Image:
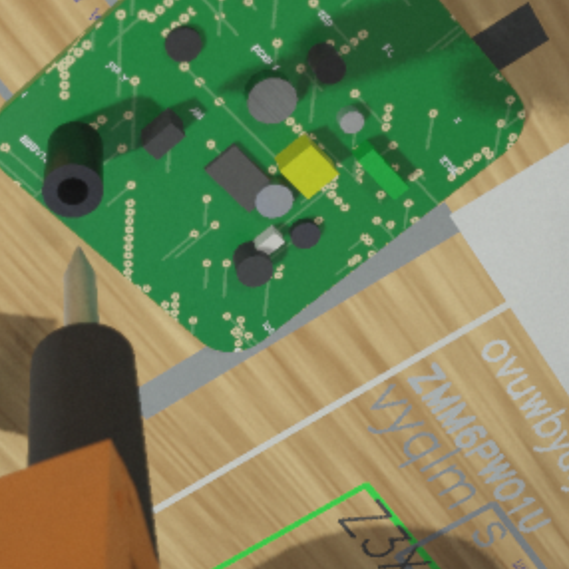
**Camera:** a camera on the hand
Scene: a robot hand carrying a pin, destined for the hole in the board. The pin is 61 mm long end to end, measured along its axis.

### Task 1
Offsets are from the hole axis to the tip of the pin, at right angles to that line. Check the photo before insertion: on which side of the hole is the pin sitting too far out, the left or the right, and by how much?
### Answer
The right, 1.0 mm
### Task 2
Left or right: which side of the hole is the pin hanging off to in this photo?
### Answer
right
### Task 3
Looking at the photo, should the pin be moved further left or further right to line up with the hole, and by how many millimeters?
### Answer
Further left, 1.0 mm
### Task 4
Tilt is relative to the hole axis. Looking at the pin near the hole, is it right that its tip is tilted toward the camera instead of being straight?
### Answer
Yes
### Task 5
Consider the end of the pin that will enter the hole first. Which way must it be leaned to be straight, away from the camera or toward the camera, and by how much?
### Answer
Away from the camera, 2°
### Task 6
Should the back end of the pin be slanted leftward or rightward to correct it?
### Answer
It should be slanted leftward.
